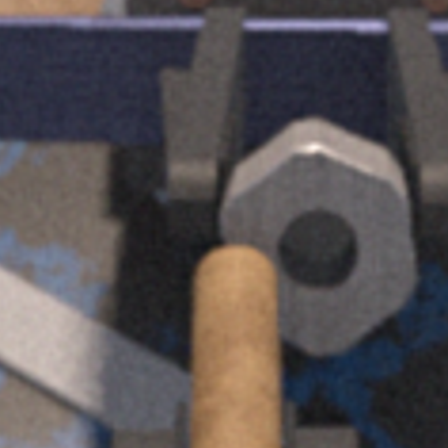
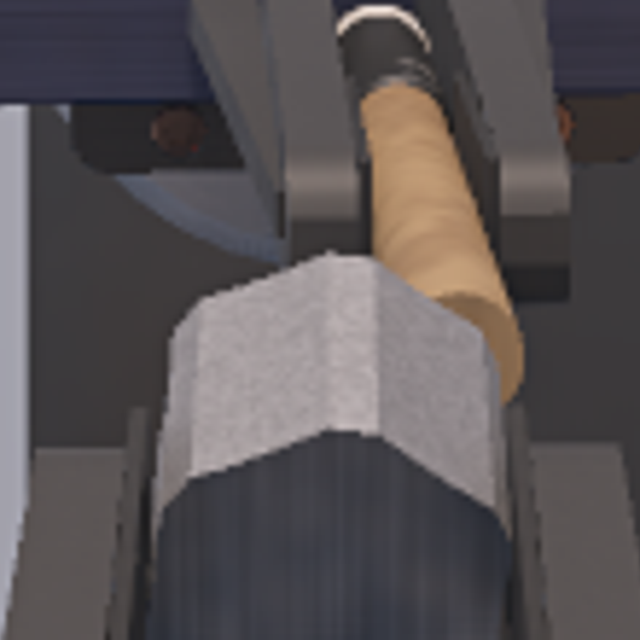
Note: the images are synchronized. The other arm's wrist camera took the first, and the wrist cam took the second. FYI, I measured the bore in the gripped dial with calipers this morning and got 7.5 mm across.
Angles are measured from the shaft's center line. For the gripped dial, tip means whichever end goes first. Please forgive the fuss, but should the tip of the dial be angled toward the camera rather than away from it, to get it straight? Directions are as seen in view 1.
No
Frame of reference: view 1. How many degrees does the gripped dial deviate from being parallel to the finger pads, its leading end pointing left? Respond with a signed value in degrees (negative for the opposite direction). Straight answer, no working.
0
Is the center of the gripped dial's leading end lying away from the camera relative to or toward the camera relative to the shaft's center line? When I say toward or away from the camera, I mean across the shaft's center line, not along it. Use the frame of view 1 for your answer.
Away
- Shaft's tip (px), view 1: (236, 282)
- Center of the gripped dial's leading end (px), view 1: (318, 251)
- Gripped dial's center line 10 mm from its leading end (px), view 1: (318, 227)
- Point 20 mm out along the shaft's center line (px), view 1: (237, 162)
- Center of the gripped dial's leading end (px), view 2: (327, 403)
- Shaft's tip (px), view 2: (459, 358)
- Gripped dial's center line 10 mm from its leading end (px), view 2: (327, 530)
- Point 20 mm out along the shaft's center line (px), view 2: (491, 475)
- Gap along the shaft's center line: 5.7 mm
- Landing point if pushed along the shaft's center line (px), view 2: (324, 372)
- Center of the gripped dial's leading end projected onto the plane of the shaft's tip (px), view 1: (320, 288)
